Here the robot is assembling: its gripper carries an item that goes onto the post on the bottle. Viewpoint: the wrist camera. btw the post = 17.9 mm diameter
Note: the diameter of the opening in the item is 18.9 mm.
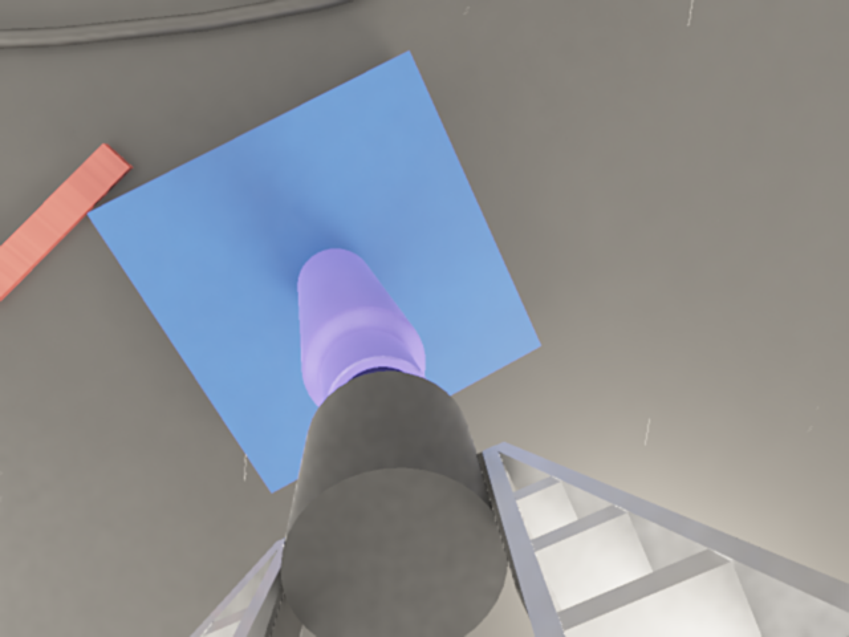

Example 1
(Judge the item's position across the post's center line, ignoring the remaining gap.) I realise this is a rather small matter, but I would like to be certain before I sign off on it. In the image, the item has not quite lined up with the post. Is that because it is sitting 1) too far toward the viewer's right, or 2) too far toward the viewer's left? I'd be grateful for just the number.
2

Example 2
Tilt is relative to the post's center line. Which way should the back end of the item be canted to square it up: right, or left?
It should be canted right.

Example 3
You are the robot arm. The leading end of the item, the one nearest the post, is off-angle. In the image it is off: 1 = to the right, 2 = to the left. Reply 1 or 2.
1
